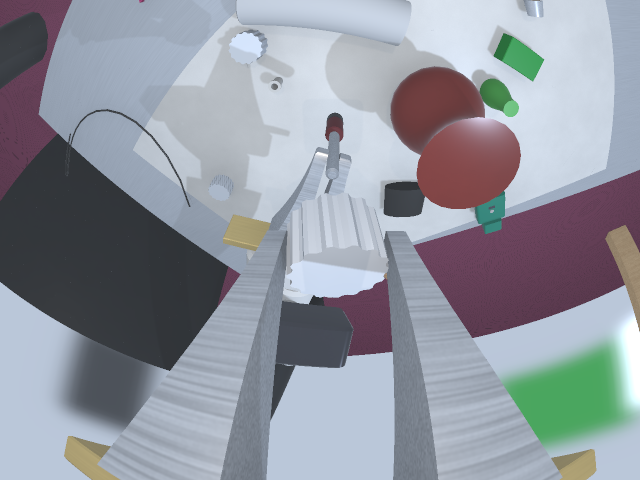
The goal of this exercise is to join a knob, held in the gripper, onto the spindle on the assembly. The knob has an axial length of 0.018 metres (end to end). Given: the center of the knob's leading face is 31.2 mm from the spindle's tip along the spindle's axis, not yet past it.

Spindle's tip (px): [332, 175]
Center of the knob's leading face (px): [332, 226]
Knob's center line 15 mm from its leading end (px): [337, 267]
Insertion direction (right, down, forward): [0.07, -0.69, 0.72]
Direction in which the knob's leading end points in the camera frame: [-0.07, -0.79, 0.60]
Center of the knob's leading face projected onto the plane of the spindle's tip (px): [334, 176]
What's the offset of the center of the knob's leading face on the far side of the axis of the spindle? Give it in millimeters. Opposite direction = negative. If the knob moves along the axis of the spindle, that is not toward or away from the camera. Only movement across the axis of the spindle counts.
+0.6
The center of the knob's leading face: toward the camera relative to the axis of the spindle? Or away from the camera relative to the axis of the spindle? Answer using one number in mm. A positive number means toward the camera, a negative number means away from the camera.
-0.6
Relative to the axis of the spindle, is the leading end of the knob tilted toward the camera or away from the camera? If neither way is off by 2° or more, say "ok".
Toward
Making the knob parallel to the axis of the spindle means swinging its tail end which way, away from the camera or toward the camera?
Toward
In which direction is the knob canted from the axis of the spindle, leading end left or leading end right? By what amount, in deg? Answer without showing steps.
Left, 8°
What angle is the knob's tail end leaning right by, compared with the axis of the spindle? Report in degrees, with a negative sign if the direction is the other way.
+8
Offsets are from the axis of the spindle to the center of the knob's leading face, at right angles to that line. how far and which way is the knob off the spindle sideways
1.0 mm right
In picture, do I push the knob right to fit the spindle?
No
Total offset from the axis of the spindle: 1.1 mm
